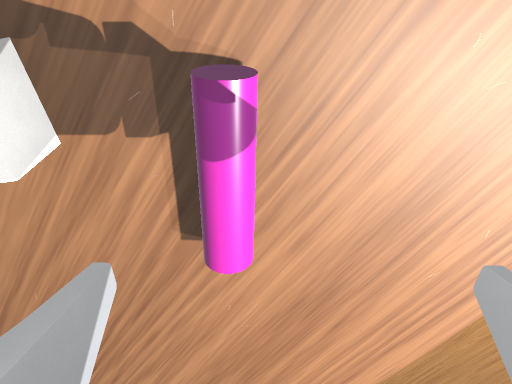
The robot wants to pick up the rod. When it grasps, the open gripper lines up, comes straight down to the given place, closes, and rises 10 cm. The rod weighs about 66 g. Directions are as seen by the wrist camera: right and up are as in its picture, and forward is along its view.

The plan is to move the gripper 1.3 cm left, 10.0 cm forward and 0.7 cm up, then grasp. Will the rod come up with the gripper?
Yes

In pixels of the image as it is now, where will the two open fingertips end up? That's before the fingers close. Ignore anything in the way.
[161, 220] and [342, 221]

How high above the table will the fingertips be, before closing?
1.4 cm

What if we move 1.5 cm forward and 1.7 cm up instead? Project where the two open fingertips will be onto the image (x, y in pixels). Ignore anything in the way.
[132, 212] and [449, 213]

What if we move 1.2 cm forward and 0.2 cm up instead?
[129, 259] and [453, 261]

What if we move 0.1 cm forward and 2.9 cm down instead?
[115, 376] and [475, 380]

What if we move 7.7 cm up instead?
[113, 3] and [477, 2]
